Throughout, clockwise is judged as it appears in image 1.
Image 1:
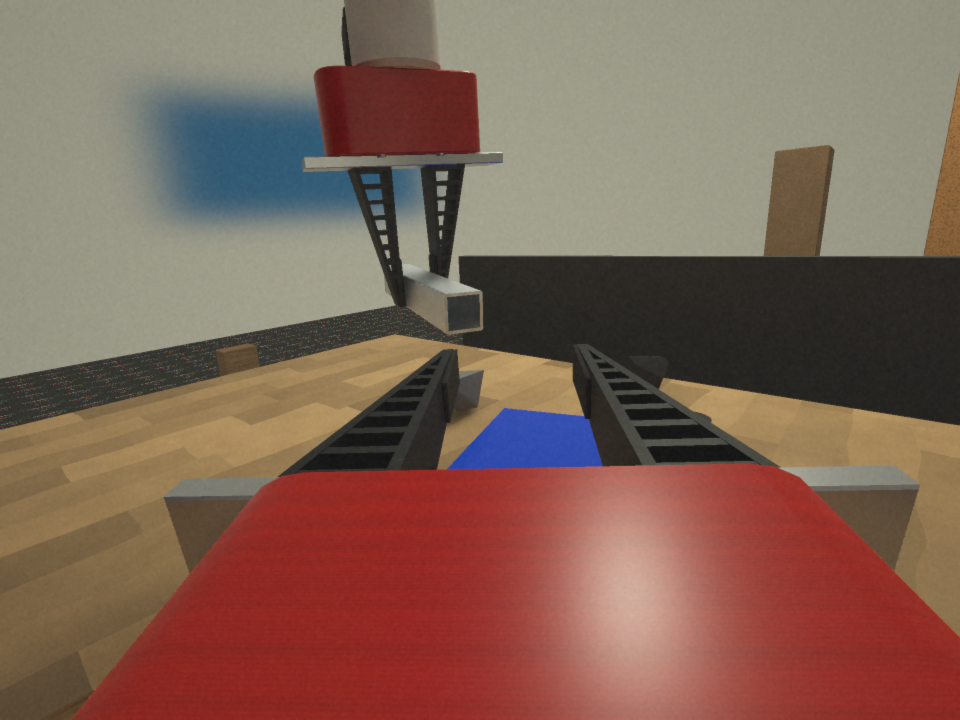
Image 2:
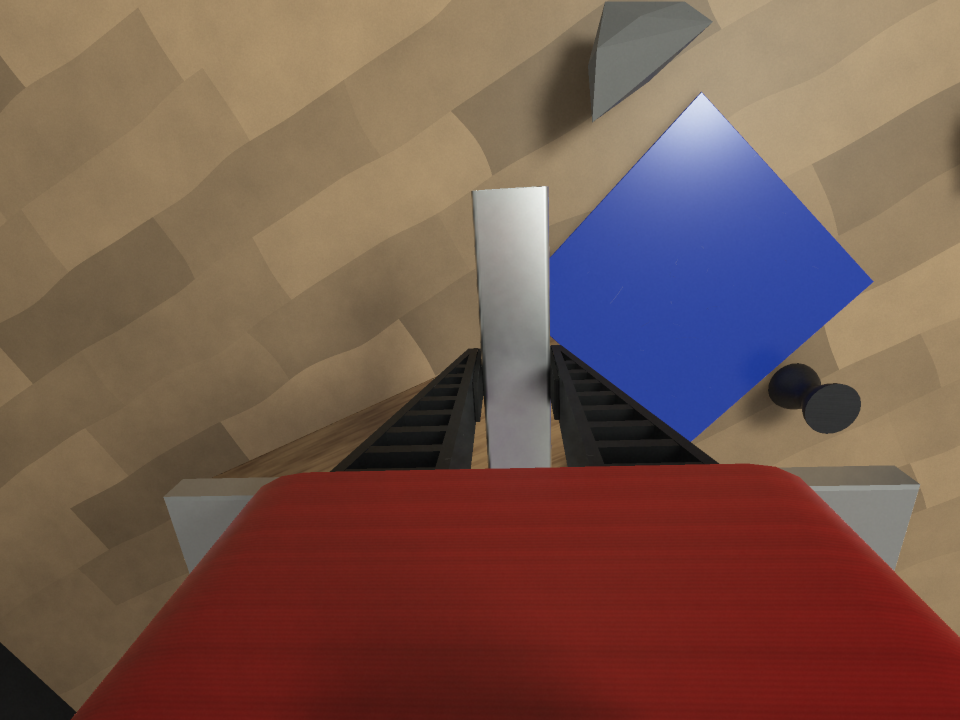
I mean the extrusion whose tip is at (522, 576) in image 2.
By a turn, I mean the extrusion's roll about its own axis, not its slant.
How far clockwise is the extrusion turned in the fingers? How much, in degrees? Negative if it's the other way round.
2
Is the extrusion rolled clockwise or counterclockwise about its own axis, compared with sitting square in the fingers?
Clockwise
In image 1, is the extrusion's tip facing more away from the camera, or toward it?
Toward
